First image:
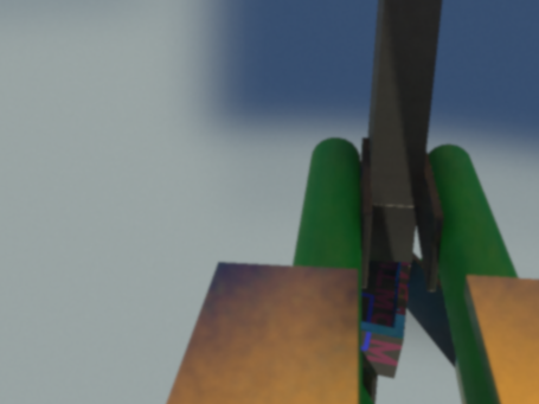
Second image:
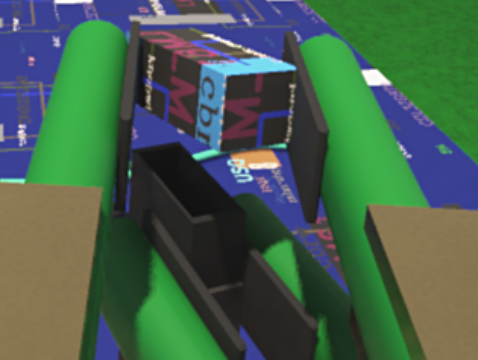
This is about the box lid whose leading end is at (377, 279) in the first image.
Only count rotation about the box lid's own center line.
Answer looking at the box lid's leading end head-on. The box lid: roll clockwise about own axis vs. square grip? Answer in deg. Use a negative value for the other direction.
31
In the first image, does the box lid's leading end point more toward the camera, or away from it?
Toward
